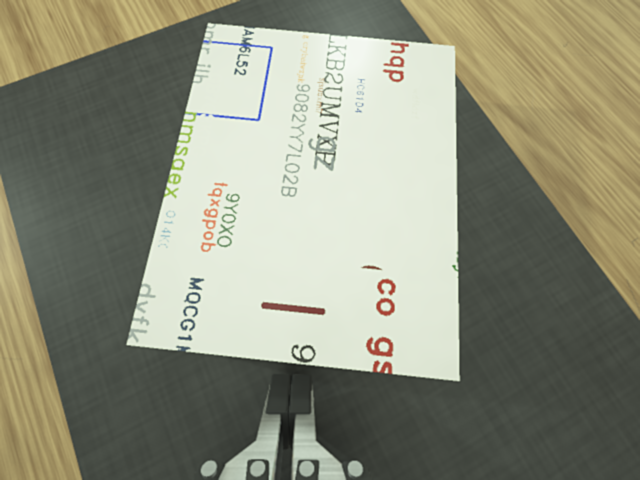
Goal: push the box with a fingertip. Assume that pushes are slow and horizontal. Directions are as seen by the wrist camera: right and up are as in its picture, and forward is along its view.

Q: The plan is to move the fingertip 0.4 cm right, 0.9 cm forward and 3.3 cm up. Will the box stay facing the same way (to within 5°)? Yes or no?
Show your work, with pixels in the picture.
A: The push goes from (292, 392) to (302, 312).
In the picture, it goes mostly up.
The center of mass is at (314, 191). Projected to the push's height, it's at (314, 197).
The push's line passes through the center of mass.
Pushing up, through the center of mass, slides it with almost no turn.
Answer: Yes

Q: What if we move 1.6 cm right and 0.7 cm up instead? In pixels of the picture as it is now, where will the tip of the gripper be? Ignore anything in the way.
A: (328, 376)

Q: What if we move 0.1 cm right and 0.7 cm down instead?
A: (295, 409)
